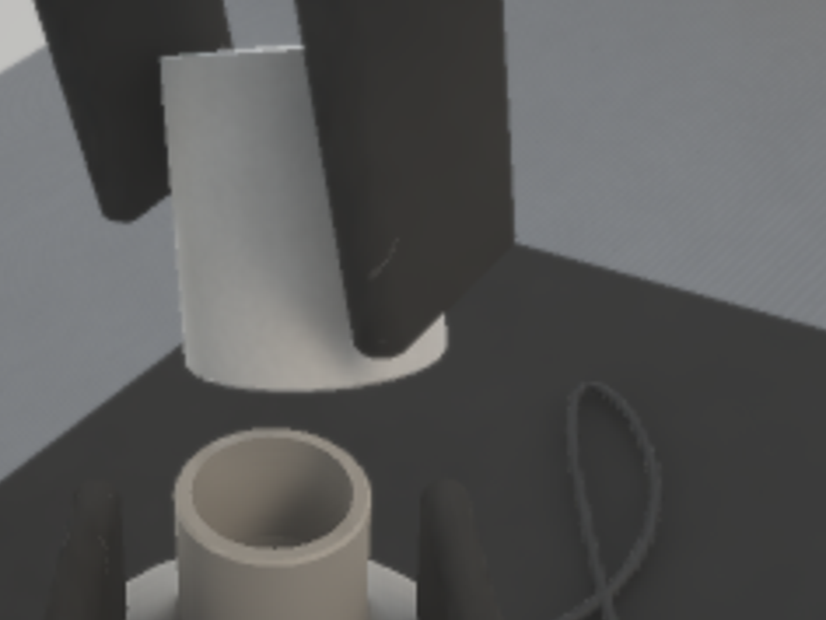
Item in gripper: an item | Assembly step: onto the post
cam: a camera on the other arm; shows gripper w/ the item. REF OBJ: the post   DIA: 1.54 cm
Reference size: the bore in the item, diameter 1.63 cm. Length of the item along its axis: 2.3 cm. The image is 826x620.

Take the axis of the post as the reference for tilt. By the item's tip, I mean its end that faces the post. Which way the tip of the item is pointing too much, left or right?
It points too much to the right.
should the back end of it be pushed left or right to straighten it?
right
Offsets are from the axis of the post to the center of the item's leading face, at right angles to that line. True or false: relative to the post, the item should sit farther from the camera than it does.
False
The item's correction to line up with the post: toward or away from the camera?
Toward
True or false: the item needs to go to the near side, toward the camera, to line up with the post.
True
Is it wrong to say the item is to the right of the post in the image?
No
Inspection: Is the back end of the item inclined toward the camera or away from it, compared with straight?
The back end is inclined 20° away from the camera.
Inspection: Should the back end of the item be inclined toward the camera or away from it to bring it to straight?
The back end should be inclined 20° toward the camera.
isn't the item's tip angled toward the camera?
yes
